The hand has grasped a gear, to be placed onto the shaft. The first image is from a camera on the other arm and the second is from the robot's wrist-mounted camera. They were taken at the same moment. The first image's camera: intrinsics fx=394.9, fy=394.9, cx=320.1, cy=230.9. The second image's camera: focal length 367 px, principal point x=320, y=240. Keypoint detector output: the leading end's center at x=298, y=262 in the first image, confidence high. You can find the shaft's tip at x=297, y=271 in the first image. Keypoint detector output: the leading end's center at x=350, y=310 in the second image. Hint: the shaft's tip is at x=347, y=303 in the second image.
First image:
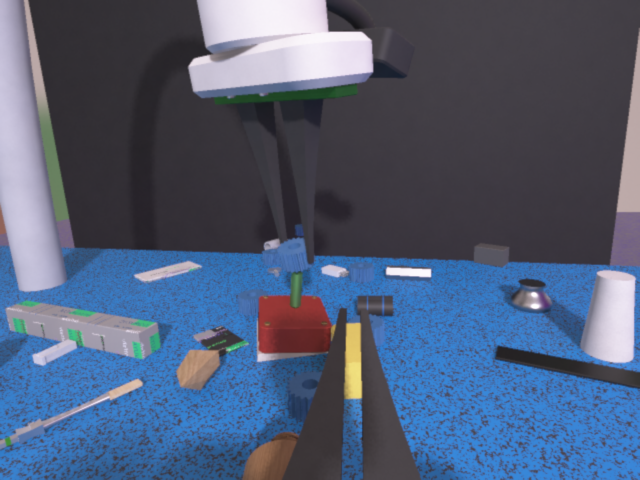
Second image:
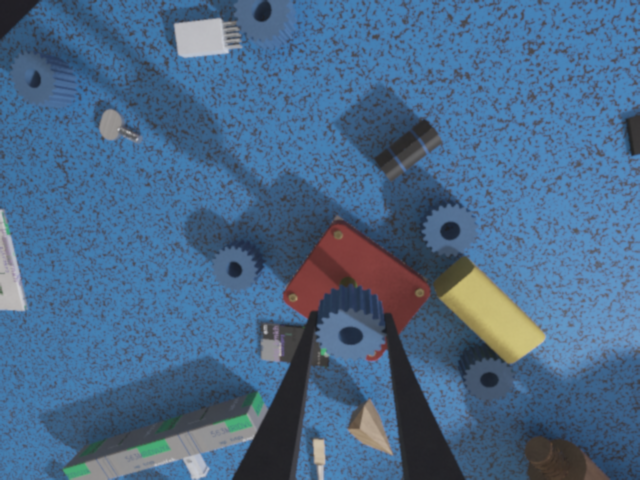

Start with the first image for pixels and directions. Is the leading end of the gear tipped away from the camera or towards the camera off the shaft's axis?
Away
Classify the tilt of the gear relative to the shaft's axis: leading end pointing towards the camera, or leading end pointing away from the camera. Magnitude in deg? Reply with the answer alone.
14° away
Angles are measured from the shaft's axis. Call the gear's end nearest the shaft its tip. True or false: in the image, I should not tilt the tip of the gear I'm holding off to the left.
False
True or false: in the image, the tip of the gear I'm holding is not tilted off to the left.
True
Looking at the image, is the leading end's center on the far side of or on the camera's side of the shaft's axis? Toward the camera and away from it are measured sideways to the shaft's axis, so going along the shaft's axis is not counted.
Camera's side
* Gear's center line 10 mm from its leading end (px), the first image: x=295, y=251
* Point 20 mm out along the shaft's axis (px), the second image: x=346, y=321
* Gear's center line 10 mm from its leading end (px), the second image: x=350, y=327
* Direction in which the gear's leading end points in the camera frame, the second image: [0.07, -0.49, 0.87]
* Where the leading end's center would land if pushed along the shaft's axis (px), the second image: x=350, y=304
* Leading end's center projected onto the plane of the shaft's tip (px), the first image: x=297, y=271
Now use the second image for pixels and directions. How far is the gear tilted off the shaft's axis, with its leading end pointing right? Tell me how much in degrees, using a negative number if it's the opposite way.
-1
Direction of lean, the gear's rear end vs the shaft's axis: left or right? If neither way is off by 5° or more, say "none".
none
